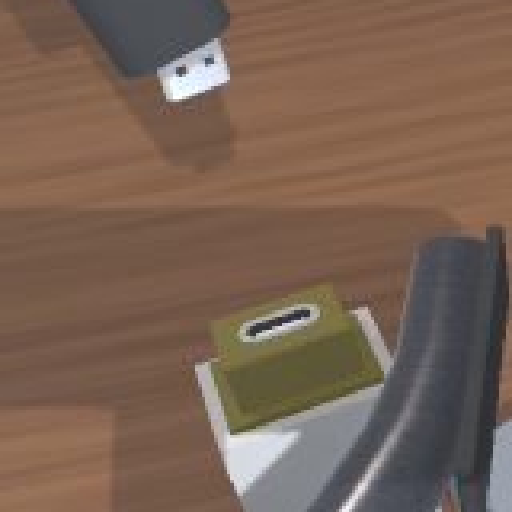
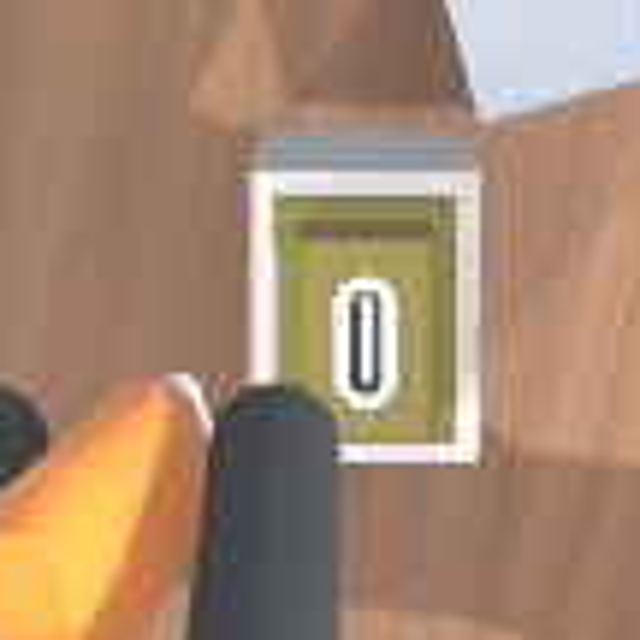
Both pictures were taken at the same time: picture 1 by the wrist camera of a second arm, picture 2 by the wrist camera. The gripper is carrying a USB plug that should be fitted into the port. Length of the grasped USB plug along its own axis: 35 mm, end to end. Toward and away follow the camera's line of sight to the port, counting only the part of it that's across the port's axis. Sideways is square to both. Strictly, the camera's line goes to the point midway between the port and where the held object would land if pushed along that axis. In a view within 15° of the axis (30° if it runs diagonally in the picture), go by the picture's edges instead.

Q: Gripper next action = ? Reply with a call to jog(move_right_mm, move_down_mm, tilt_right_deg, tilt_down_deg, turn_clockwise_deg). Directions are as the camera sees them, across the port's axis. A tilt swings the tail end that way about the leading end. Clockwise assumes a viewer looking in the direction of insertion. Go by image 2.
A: jog(11.4, 0.5, 10, 0, 19)
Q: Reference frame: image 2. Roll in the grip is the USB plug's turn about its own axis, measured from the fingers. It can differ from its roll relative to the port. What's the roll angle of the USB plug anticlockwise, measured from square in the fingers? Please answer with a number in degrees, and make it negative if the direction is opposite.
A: 19
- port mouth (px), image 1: (279, 323)
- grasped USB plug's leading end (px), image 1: (200, 90)
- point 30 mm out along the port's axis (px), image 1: (209, 124)
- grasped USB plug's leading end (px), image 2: (195, 431)
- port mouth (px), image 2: (365, 342)
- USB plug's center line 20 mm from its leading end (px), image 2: (111, 521)
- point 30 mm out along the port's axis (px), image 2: (368, 444)
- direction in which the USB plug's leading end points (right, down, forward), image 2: [0.17, -0.14, 0.98]
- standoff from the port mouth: 28.8 mm
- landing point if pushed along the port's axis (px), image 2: (221, 336)
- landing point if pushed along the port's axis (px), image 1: (265, 275)
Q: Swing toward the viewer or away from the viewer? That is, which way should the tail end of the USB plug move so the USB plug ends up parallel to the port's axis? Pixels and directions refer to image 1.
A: toward
